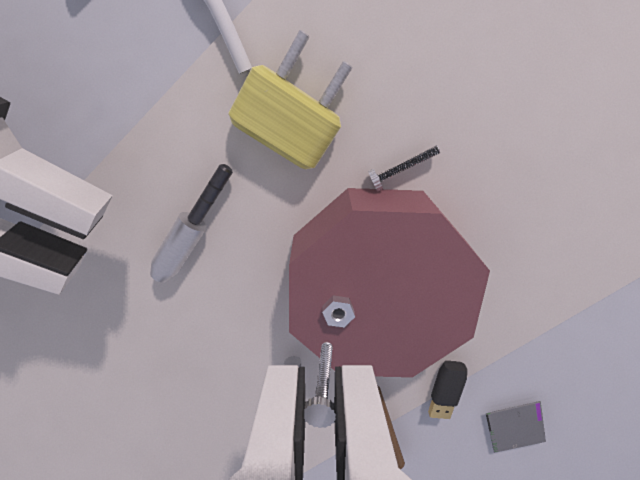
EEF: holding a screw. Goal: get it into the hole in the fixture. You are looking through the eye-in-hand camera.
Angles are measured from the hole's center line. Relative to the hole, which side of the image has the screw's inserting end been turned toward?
Right
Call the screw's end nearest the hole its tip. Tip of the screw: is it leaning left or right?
Right.
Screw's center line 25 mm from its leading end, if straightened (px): (328,402)
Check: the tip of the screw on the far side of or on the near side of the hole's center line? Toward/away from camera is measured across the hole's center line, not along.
Near side
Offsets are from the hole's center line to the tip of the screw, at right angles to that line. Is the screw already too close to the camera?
Yes
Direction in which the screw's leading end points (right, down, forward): [0.09, -0.42, 0.90]
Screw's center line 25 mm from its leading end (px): (320,402)
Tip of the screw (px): (327,346)
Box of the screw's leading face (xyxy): [321, 342, 332, 350]
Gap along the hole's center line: 24 mm
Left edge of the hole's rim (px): (332,315)
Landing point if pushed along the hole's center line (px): (326,307)
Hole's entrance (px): (338,314)
